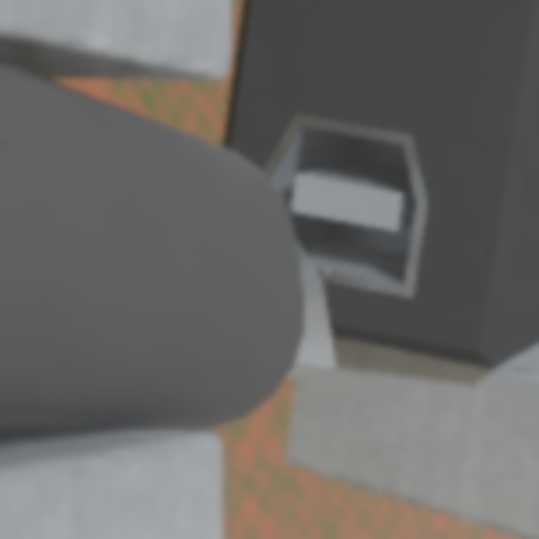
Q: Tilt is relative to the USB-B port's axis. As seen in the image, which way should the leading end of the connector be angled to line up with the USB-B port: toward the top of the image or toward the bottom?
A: top
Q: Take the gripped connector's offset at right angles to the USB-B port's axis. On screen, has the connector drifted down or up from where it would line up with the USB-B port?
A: Down
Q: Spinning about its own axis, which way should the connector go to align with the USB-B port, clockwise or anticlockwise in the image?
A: It should go clockwise.
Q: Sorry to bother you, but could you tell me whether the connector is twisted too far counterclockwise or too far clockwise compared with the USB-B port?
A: Counterclockwise
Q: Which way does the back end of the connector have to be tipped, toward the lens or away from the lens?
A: Away from the lens
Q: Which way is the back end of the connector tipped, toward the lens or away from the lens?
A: Toward the lens
